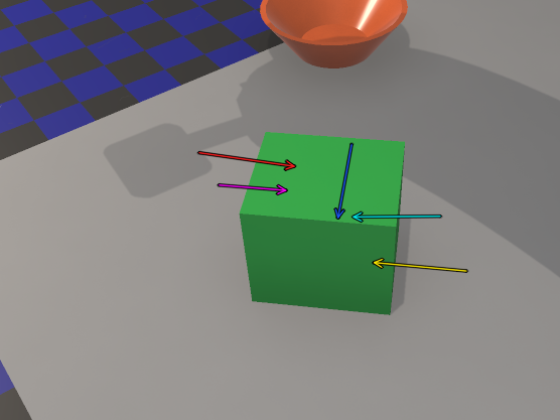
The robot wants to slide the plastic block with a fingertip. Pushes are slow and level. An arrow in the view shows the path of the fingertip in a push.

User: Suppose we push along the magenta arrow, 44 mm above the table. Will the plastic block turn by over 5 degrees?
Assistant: No.
